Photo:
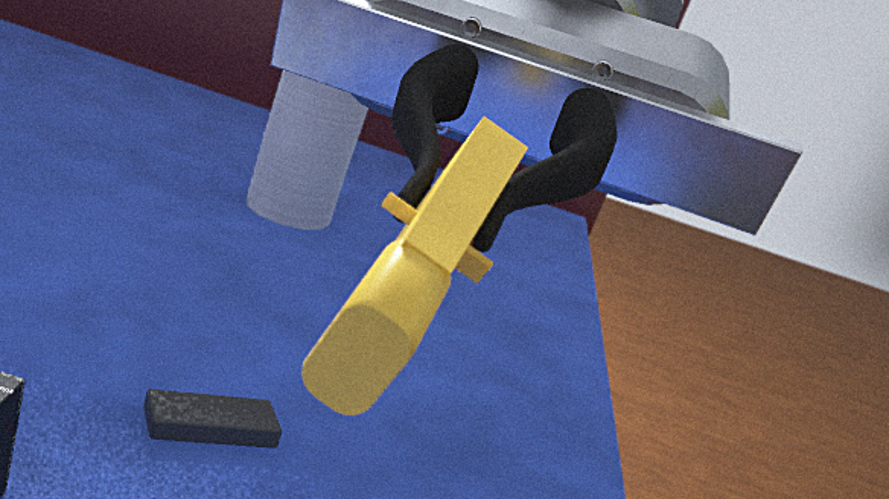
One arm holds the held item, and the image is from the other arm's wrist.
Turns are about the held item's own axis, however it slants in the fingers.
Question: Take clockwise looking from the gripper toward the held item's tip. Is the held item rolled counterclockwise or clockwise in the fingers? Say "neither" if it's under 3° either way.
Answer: Counterclockwise
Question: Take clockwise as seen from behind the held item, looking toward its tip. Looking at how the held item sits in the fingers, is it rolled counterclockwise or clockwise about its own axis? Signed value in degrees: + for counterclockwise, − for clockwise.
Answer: 16.8
